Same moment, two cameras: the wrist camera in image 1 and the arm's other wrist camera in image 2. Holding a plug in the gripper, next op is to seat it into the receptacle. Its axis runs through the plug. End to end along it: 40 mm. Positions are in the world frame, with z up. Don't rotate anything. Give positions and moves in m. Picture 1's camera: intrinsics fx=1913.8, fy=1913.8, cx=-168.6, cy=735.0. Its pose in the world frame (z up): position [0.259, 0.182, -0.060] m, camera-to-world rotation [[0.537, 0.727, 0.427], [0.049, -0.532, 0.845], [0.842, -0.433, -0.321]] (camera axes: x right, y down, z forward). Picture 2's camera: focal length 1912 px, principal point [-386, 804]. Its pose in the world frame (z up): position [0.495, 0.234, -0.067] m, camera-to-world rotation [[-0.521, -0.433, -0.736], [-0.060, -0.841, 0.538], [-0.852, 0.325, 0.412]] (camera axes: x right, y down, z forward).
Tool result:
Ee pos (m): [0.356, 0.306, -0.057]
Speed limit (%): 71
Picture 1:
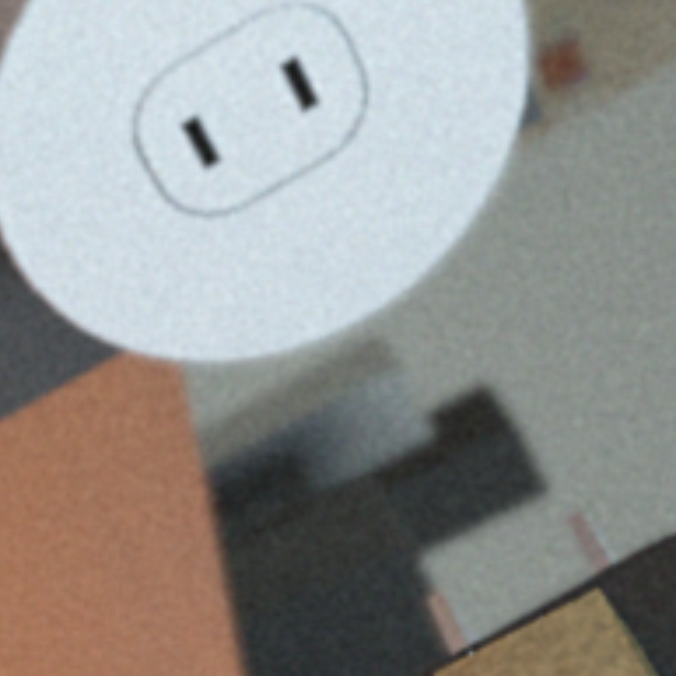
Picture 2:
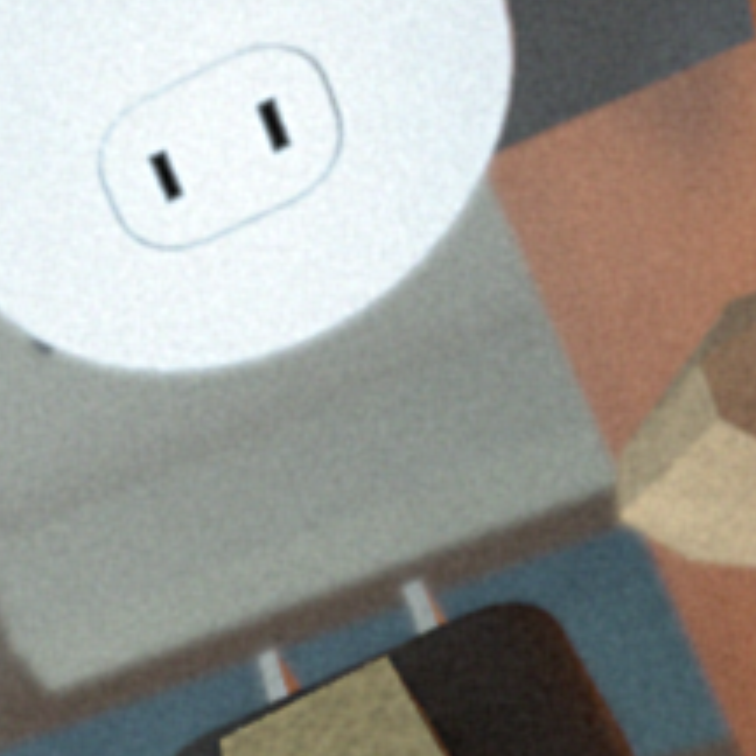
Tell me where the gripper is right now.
[0.356, 0.306, -0.057]

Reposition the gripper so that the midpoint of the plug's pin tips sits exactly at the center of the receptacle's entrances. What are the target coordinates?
[0.335, 0.390, -0.059]
